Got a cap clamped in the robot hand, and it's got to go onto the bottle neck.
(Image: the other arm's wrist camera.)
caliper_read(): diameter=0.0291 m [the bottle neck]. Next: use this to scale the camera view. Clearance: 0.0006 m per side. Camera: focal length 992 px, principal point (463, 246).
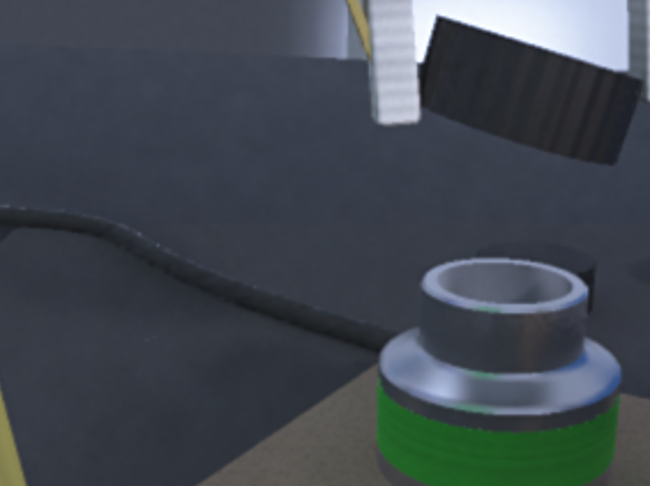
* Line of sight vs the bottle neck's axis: 72.3°
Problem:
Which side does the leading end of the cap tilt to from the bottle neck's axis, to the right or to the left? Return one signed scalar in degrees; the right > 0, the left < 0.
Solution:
-14.5
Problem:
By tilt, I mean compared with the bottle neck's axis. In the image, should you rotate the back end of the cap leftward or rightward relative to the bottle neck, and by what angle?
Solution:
Leftward, 14.5°
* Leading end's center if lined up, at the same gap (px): (513, 130)
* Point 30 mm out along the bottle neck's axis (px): (514, 109)
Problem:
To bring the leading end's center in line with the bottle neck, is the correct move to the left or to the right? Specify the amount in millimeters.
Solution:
Left, 0.1 mm
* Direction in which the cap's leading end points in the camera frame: [-0.30, 0.93, 0.22]
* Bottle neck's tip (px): (504, 281)
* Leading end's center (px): (513, 130)
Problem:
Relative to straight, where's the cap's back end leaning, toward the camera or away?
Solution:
It's leaning away from the camera.
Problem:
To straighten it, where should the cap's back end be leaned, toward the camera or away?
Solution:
It should be leaned toward the camera.
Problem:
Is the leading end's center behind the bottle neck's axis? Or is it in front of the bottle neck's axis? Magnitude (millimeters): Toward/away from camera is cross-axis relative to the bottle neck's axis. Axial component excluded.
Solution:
In front, 0.2 mm
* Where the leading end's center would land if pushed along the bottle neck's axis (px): (504, 282)
